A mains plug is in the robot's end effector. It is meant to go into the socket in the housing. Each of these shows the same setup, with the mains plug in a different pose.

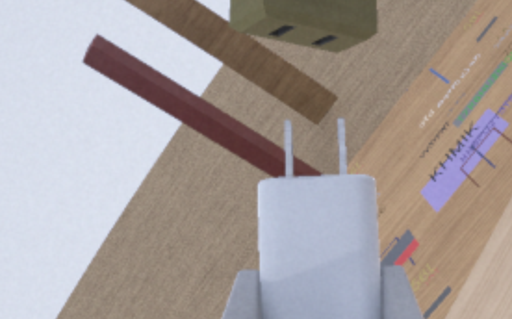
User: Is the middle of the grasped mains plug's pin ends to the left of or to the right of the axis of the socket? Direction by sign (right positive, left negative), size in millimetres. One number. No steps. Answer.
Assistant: 3
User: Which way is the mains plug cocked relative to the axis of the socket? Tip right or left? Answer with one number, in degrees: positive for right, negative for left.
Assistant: -2
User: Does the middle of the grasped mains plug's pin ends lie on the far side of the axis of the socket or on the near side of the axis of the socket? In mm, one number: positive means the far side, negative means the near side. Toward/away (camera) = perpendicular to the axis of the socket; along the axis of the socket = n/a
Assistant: 3
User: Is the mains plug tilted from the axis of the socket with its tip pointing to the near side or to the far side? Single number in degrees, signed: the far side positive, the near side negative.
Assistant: 4
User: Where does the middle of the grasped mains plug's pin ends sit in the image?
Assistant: (314, 121)
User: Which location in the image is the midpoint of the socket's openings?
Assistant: (303, 35)

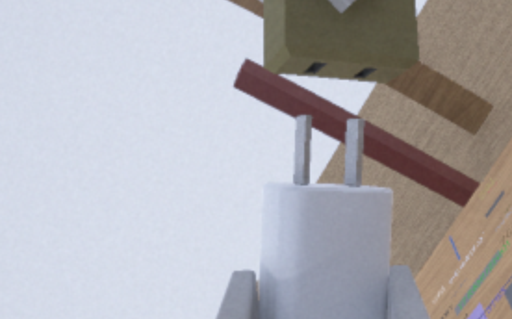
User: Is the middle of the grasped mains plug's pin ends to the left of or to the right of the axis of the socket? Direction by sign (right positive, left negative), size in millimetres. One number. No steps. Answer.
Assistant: -3
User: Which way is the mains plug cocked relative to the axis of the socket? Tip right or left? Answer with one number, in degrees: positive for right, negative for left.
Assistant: 4
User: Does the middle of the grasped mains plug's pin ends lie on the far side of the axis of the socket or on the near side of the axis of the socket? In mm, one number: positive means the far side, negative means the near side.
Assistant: -3
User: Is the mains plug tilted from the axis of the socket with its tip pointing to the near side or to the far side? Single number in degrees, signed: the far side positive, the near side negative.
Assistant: -11
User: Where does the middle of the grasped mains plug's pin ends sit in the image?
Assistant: (330, 117)
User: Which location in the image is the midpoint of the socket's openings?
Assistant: (340, 70)

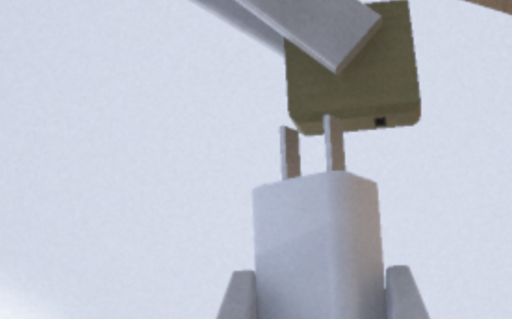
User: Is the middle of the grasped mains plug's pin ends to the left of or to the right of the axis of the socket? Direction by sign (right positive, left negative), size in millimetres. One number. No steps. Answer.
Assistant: -11
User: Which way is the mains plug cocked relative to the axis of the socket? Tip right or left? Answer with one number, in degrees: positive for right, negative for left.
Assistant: 1
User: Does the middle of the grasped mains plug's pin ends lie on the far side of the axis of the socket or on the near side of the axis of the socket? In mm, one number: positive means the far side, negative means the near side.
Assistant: -11
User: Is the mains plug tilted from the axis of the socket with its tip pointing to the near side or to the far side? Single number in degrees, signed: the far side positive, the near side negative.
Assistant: 1
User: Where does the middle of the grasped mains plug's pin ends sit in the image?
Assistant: (310, 122)
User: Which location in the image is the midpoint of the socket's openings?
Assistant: (356, 124)

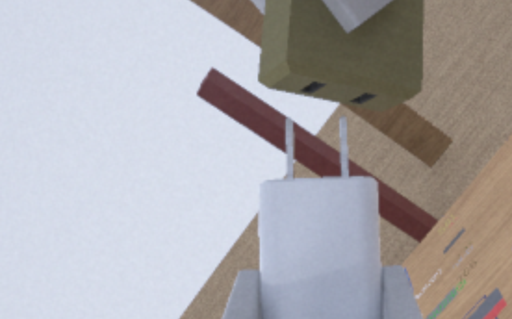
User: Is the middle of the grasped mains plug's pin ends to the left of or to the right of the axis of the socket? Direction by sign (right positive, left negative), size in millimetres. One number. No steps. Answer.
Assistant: -5
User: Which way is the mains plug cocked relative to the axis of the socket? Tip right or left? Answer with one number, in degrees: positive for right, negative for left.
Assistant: -5
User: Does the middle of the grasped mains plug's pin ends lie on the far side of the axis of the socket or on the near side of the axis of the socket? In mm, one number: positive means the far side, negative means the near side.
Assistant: 12
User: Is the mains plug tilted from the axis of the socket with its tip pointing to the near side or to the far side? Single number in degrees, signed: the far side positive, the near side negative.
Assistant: -2
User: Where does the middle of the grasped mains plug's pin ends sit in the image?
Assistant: (316, 119)
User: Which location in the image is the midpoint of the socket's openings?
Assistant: (338, 93)

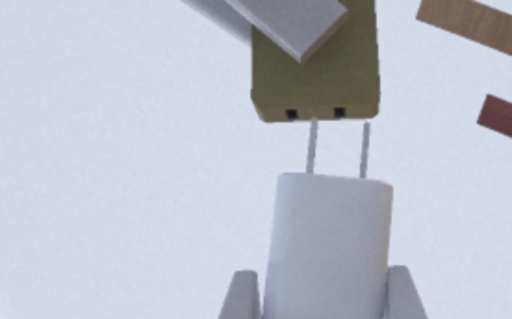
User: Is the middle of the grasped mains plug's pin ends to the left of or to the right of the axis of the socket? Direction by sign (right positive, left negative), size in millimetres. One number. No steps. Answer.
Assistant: 6
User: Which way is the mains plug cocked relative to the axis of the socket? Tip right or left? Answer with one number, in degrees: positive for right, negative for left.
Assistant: 7
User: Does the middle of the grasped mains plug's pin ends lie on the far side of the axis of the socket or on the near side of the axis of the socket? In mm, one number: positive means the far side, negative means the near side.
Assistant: -14
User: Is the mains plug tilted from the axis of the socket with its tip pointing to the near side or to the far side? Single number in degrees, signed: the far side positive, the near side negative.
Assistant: 0
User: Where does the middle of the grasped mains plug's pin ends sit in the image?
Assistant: (340, 123)
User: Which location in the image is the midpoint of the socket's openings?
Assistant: (315, 113)

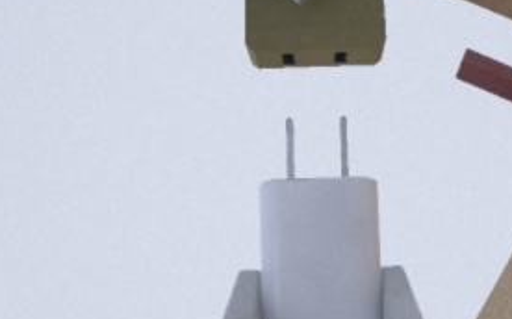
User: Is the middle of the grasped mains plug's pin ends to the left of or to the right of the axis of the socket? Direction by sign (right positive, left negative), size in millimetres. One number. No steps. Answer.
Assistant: 0
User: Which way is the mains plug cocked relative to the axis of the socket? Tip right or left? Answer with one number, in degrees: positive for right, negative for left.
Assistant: 0
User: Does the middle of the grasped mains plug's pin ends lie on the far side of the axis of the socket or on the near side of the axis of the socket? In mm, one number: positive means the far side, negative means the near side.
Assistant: 0
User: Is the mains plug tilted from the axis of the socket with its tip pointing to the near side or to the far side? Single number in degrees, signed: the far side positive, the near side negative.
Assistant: 0
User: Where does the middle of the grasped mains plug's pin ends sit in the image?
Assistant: (316, 120)
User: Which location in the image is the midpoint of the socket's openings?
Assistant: (314, 58)

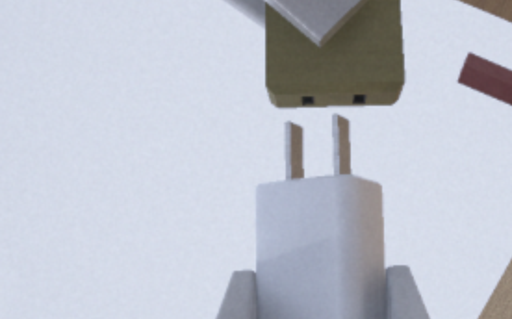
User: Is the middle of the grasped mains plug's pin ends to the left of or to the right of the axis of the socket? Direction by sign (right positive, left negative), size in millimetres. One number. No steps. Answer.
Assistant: -4
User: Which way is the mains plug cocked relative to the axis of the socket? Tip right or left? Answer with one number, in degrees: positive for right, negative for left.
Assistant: 0
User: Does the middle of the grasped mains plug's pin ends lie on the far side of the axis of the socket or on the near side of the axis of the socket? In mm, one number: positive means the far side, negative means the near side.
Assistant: -4
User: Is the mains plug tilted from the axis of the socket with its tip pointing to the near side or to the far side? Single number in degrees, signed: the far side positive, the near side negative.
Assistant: 0
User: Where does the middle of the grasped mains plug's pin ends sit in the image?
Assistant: (316, 120)
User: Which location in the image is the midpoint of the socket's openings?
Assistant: (333, 100)

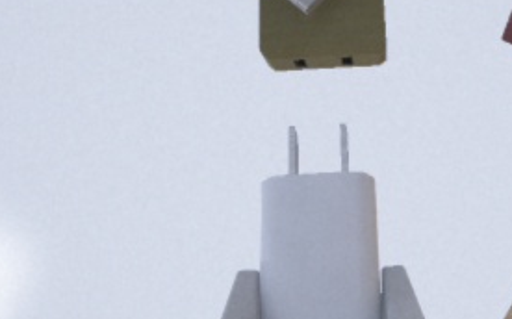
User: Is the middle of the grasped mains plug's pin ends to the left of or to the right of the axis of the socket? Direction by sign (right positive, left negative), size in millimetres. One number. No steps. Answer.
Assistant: -2
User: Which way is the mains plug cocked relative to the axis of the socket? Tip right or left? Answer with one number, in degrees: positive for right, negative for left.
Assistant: 1
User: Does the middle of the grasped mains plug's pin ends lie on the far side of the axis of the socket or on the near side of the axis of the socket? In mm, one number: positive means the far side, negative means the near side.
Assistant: -10
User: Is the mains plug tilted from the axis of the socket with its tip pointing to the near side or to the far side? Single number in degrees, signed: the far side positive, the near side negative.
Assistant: 14
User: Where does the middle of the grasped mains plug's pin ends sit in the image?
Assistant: (318, 129)
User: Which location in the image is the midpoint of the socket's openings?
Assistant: (323, 62)
